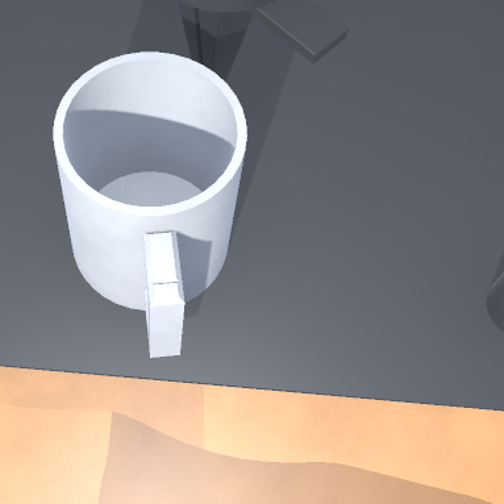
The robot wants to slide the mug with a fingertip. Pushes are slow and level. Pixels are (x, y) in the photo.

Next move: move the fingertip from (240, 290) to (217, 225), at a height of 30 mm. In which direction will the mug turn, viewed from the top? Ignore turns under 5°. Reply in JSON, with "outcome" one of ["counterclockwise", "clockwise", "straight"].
{"outcome": "counterclockwise"}
